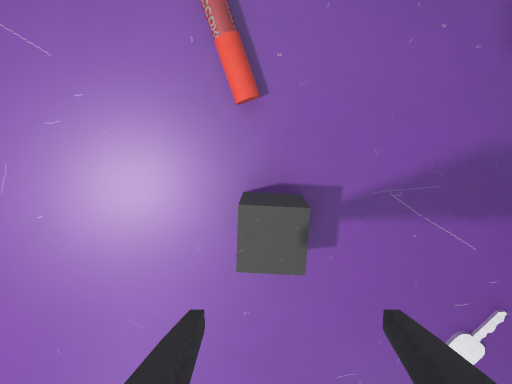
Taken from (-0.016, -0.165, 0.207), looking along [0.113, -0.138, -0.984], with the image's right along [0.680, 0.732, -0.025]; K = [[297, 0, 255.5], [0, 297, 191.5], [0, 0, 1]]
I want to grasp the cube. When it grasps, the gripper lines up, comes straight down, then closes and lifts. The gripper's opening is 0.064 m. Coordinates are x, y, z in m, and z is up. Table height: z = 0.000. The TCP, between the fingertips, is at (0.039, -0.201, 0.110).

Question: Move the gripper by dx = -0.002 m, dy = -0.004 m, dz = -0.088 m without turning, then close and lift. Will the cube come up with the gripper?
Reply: Yes
